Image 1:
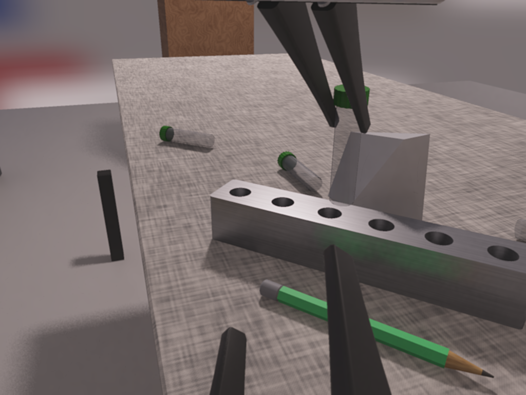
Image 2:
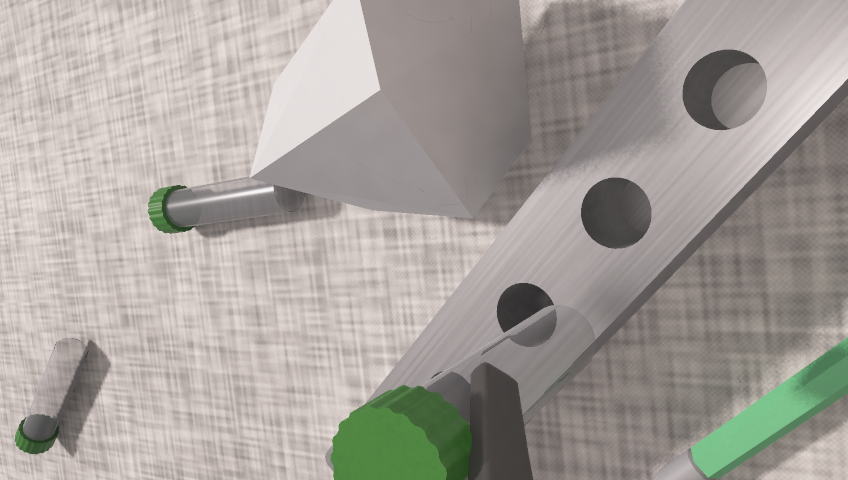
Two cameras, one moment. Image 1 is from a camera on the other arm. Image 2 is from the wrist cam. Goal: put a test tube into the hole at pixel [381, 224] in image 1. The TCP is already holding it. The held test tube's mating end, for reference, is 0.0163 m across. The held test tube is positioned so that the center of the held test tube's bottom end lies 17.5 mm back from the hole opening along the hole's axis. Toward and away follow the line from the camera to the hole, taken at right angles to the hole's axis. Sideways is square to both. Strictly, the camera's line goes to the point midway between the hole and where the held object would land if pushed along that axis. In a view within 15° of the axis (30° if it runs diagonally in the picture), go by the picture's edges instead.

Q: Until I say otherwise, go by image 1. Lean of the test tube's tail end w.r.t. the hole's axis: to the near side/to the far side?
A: Near side

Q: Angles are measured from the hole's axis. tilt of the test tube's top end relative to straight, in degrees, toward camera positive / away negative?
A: +3°

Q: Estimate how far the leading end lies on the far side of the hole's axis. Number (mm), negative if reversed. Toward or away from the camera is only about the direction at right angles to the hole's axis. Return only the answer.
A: -7.4

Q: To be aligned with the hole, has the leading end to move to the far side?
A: Yes

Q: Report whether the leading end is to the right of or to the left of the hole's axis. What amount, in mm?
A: Left, 27.5 mm

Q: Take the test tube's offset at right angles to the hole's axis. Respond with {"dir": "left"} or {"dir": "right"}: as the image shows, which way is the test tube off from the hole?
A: {"dir": "left"}
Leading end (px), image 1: [341, 201]
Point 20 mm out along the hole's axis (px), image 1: [385, 198]
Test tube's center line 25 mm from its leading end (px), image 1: [344, 166]
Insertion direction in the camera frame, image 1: [-0.01, 0.90, 0.43]
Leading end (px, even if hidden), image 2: [562, 338]
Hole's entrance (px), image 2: [615, 213]
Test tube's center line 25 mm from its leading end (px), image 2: [520, 370]
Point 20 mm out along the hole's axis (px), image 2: [586, 221]
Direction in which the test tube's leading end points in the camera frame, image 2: [0.51, -0.15, 0.85]
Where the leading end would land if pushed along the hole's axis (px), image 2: [588, 321]
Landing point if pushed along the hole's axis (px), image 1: [339, 224]
